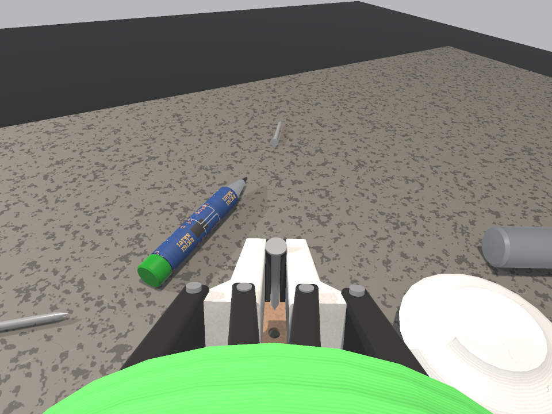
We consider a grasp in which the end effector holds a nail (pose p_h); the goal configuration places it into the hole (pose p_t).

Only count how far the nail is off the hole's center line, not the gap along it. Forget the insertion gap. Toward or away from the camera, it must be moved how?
Toward the camera
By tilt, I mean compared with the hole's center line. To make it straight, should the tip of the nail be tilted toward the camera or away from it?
The tip should be tilted 6° toward the camera.
